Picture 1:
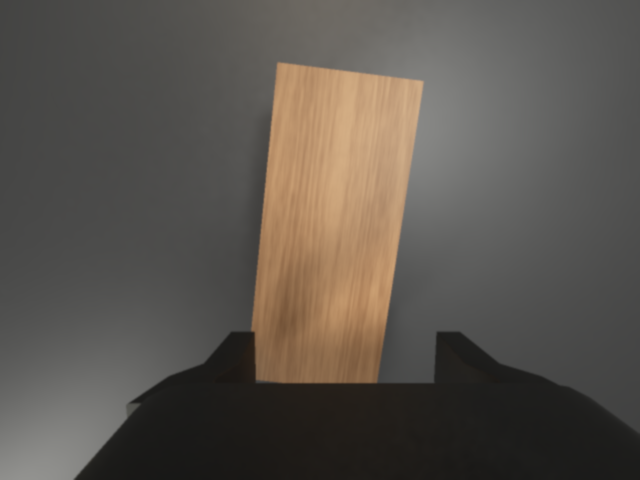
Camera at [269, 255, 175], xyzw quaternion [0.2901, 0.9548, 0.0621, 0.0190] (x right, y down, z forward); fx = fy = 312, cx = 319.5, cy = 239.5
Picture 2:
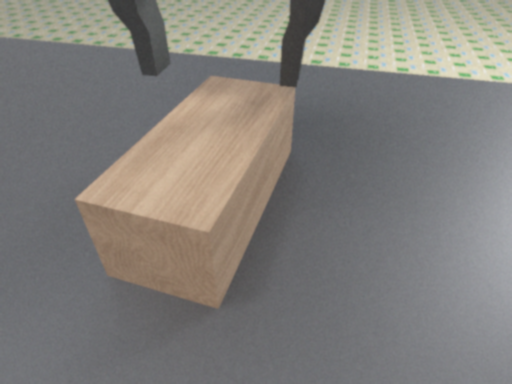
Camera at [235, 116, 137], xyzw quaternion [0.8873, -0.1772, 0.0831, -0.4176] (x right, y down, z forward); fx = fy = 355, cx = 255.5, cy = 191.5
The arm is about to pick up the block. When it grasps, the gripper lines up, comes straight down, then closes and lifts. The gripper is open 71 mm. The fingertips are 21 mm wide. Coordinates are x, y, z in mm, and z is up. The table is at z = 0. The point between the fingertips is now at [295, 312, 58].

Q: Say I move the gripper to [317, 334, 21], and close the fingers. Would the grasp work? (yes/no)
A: no

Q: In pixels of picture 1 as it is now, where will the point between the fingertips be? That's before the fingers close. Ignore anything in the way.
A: [327, 377]

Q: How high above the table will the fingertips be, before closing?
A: 21 mm
